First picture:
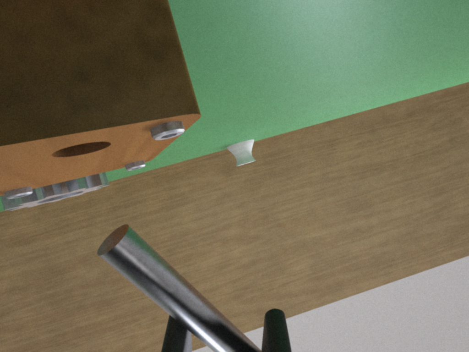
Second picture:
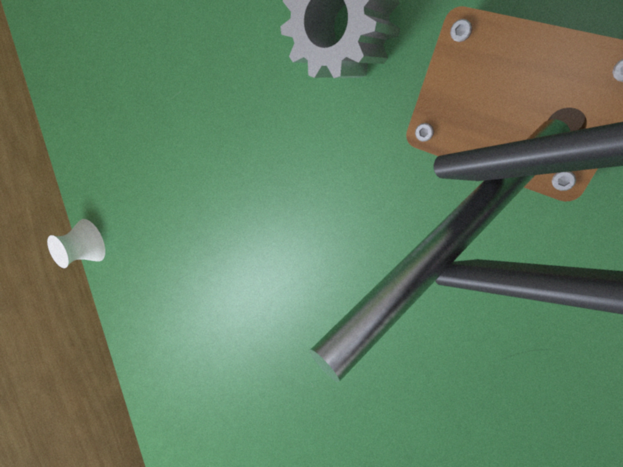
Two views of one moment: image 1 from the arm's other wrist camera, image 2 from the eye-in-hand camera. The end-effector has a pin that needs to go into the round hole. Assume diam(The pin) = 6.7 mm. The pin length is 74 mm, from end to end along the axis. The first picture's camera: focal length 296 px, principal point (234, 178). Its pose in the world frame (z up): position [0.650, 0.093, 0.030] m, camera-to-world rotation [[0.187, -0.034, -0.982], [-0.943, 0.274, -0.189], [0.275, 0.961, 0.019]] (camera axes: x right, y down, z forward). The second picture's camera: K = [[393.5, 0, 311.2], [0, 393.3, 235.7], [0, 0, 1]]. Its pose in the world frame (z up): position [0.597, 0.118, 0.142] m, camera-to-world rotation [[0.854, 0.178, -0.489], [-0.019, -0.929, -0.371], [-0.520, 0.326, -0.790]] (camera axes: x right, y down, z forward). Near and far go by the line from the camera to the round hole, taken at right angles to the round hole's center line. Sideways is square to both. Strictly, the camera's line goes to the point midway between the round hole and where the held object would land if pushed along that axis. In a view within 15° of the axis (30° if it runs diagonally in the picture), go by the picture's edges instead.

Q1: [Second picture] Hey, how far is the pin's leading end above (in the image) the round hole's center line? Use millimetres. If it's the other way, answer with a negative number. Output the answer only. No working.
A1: -0.2

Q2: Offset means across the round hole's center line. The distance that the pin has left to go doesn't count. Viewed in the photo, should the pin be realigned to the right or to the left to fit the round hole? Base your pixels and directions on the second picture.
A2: Right

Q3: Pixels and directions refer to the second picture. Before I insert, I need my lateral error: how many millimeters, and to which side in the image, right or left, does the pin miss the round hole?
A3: 2.1 mm, left

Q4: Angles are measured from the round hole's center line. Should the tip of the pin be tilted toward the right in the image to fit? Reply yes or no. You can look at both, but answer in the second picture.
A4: no

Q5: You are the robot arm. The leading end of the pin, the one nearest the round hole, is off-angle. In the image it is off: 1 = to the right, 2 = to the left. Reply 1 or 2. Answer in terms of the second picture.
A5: 1

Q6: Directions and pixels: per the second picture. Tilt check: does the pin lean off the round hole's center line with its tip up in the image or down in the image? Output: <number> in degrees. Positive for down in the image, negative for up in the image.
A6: -24

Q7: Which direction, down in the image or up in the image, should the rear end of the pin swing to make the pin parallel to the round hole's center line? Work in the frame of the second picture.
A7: Up

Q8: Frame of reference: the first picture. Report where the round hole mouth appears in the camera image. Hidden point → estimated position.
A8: (82, 149)

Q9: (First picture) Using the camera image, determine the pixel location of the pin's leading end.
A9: (113, 239)

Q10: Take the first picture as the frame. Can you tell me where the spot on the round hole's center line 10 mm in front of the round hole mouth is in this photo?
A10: (99, 208)

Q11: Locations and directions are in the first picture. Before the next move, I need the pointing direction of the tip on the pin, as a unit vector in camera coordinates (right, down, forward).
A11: [-0.55, -0.72, -0.41]

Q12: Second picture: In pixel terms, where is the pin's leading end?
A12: (554, 132)

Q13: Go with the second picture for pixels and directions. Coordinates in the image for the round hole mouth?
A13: (565, 125)

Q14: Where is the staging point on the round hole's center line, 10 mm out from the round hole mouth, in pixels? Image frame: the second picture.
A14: (565, 130)

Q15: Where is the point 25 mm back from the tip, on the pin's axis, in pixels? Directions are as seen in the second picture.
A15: (494, 193)

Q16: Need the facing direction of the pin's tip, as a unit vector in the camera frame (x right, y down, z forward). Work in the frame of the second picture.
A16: [0.72, -0.59, 0.37]

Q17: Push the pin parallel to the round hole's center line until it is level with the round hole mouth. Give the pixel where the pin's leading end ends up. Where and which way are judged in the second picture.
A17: (556, 125)

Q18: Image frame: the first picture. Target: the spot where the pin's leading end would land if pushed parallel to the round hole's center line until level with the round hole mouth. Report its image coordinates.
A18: (87, 151)
